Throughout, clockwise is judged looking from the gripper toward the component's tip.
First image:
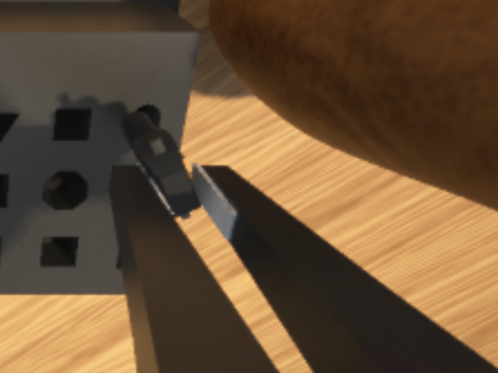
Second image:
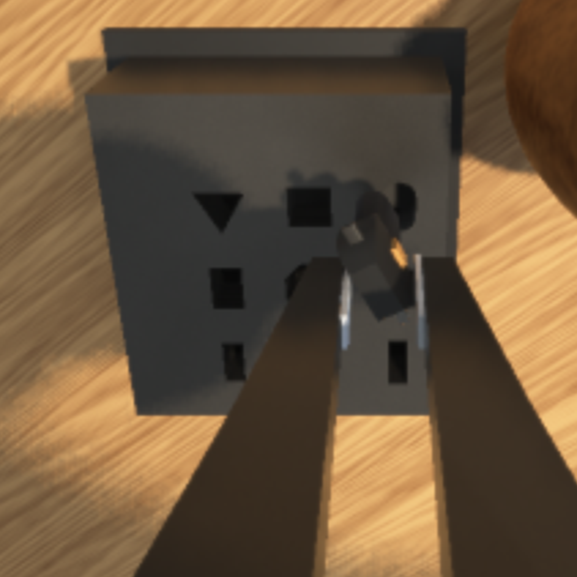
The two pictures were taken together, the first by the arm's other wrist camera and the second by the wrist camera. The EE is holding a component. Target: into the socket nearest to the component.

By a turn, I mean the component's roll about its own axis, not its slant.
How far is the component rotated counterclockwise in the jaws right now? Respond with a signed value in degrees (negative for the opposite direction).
28
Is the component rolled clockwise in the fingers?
no
